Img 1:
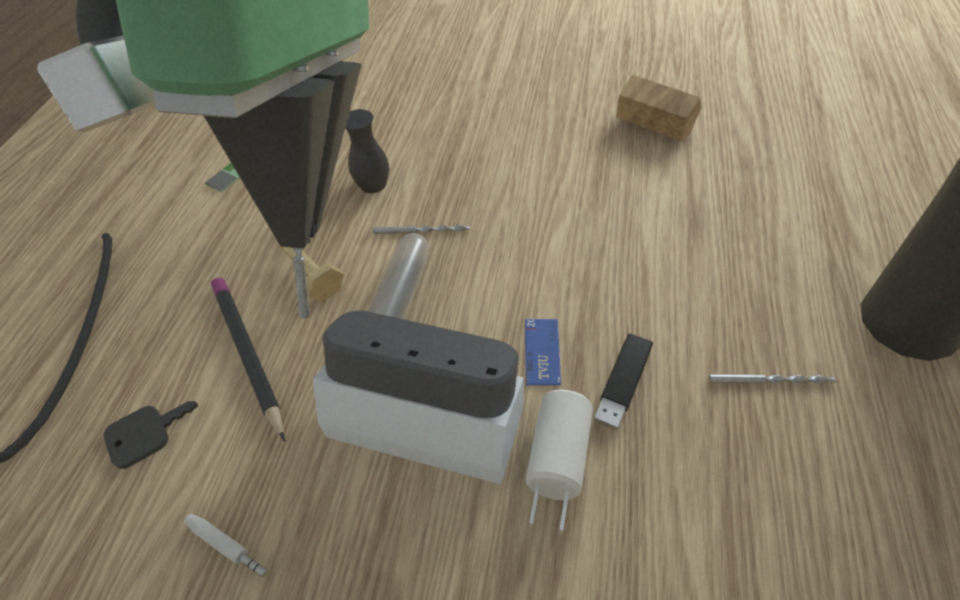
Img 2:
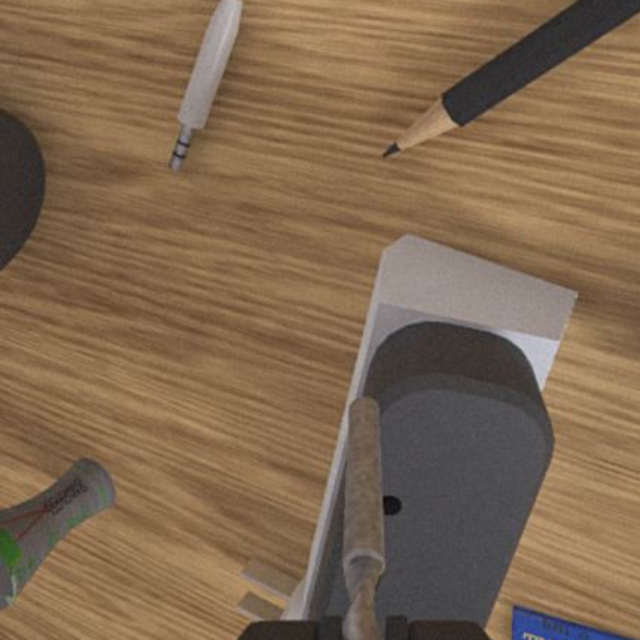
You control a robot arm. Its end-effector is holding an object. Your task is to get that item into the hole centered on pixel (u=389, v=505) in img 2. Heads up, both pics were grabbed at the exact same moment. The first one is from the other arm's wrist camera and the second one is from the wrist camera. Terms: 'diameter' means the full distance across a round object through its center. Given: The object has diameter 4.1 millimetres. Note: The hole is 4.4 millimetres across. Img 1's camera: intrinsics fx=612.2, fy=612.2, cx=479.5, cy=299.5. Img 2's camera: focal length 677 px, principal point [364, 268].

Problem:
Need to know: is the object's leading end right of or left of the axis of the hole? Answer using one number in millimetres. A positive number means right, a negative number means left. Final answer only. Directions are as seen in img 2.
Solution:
-4.6
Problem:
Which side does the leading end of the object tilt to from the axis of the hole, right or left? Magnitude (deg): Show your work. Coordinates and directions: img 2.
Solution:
Leading end at [363, 408]
30 mm back along its center line: [363, 589]
If it were straight, that would be at [346, 589]
The difference has a component of 17.6 px right
At about 10.69 px/mm, that's 17.6 / 10.69 = 1.6 mm
Its back end leans asin(1.6 / 30) = 3° that way, so its leading end points left
So: left, 3°
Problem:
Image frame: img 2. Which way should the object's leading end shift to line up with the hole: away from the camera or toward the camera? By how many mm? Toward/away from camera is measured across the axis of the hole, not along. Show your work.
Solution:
Img 2: leading end at [363, 408], hole at [389, 505]
Img 1: leading end at [304, 316], hole at [375, 344]
Let g be the gap along the axis, d the offset away from img 2's camera, and s the offset to the right in img 2
s ≈ -4.6 mm
In img 2 it looks -12.2 mm out along the axis: 0.66 g + 0.75 d + 0.02 s = -12.2
In img 1 it looks 13.5 mm out along the axis: 0.8 g - 0.17 d + 0.57 s = 13.5
Solving: g = 14.1 mm, d = -28.5 mm
So: away, 28.5 mm
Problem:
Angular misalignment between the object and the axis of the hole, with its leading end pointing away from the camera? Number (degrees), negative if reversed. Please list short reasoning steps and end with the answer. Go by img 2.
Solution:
Leading end at [363, 408]
30 mm back along its center line: [363, 589]
If it were straight, that would be at [346, 589]
The difference has a component of 0.6 px toward the camera
At about 7.98 px/mm, that's 0.6 / 7.98 = 0.1 mm
Its back end leans asin(0.1 / 30) = 0° that way
So: 0
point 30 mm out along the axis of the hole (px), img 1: [372, 285]
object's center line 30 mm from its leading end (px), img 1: [297, 251]
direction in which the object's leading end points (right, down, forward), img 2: [0.00, -0.38, 0.93]
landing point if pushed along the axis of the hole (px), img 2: [368, 356]
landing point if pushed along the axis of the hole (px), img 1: [307, 343]
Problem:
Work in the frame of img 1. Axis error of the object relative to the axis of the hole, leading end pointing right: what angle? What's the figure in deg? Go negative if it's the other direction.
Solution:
-1
